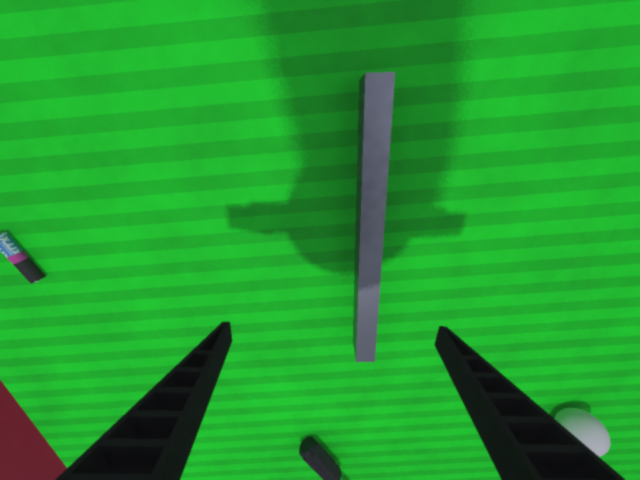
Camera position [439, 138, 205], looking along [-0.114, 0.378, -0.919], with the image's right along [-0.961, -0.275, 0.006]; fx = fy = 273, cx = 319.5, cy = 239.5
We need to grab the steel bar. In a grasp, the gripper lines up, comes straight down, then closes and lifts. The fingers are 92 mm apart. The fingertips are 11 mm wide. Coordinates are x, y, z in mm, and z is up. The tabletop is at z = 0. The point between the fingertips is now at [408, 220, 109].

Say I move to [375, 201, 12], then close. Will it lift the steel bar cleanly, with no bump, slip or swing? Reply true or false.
true

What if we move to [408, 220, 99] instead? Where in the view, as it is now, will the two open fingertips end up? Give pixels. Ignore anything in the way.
[237, 316] and [428, 320]

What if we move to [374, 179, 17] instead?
[325, 208] and [453, 212]
